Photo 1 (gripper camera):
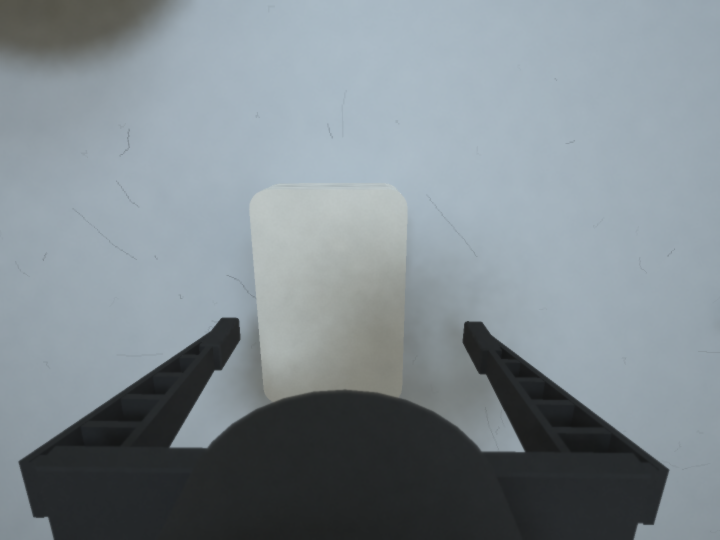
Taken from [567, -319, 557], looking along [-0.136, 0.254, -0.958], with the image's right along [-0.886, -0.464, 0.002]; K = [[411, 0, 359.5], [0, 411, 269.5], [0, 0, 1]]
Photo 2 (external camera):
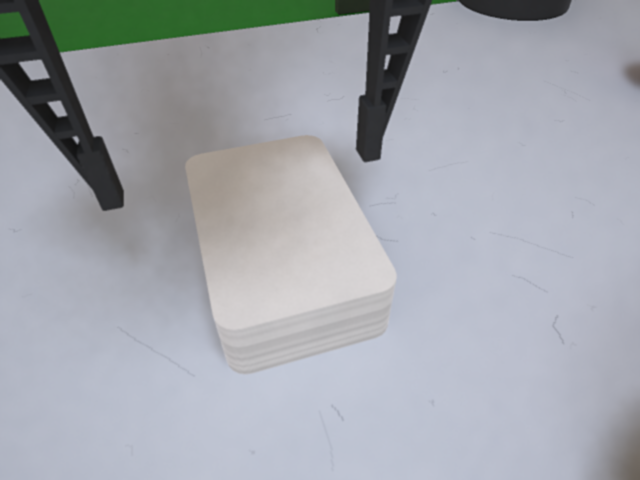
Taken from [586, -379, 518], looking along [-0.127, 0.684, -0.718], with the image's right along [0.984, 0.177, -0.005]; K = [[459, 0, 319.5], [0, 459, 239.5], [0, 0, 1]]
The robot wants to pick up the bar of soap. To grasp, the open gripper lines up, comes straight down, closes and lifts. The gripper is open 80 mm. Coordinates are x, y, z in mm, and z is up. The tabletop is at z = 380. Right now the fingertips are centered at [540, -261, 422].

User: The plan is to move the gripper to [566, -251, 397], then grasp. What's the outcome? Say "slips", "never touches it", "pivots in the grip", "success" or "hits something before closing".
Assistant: hits something before closing
